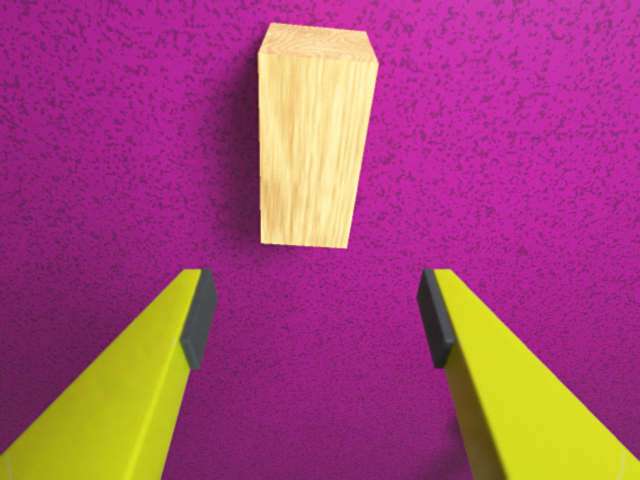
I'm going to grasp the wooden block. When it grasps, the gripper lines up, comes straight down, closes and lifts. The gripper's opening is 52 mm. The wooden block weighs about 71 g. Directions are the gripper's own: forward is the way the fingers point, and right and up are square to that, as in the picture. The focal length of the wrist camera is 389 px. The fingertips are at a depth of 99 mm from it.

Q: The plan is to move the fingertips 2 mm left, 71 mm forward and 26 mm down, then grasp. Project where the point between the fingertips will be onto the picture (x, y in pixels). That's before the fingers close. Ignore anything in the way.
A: (312, 206)

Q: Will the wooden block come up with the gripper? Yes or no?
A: Yes
